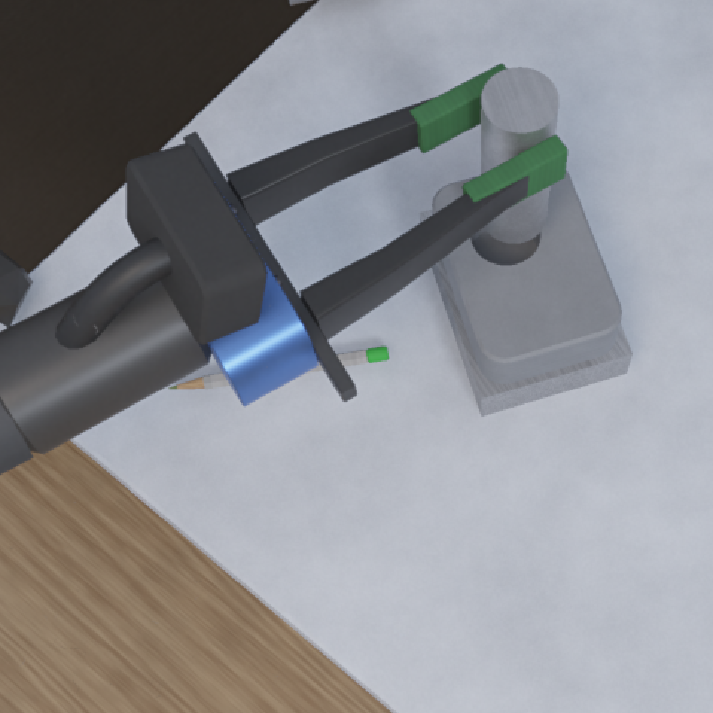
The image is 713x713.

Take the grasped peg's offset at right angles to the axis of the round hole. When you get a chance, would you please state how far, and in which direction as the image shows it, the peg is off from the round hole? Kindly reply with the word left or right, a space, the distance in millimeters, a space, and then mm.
right 3.0 mm
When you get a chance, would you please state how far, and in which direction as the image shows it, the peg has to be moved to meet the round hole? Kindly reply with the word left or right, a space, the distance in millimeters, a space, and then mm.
left 3.0 mm
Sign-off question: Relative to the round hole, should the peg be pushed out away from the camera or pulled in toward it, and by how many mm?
In toward the camera, 3.4 mm
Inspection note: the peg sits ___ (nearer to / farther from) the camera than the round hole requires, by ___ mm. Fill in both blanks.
Farther from, 3.4 mm
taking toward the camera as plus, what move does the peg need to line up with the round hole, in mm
+3.4 mm
